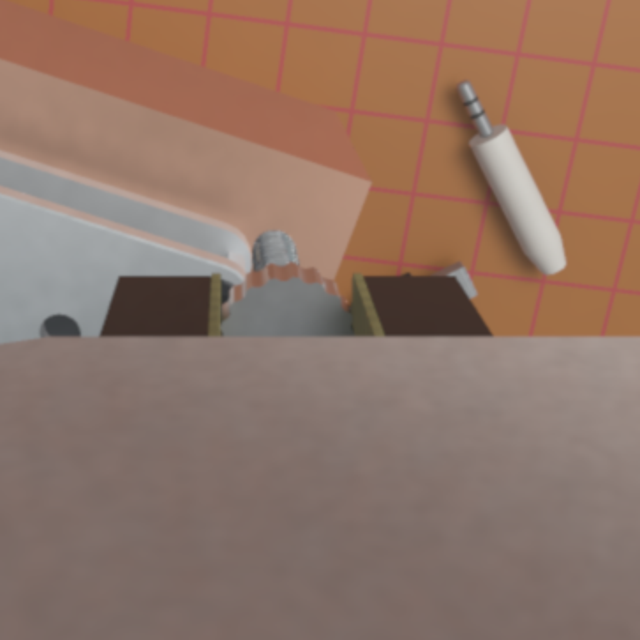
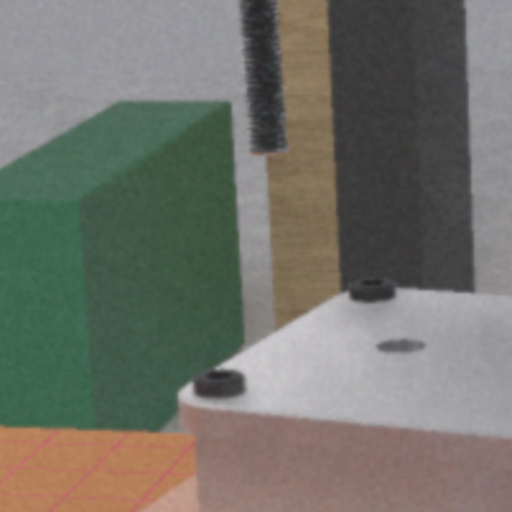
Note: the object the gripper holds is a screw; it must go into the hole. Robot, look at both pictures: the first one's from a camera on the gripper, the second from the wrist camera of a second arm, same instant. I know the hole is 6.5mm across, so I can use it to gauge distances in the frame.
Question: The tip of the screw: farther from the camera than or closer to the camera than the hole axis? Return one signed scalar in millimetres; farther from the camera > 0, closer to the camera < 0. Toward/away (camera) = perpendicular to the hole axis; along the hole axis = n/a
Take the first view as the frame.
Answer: -26

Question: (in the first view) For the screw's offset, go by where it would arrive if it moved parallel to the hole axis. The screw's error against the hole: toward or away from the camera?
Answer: Toward

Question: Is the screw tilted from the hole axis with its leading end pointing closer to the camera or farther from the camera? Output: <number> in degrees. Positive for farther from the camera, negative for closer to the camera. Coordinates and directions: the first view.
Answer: 1
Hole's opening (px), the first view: (60,333)
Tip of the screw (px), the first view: (273,250)
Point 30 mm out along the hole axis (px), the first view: (22,424)
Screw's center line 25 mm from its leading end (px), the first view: (284,319)
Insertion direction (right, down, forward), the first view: [0.00, -0.30, 0.95]
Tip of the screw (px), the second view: (268,151)
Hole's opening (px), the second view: (400,346)
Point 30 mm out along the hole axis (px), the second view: (391,116)
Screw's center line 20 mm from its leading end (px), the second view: (258,11)
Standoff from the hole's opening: 19 mm
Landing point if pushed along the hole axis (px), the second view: (275,284)
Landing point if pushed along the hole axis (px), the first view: (268,209)

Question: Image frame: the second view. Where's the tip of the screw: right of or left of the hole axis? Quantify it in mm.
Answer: Left, 17 mm

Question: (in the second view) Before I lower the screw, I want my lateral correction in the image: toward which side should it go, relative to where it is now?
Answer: The right.
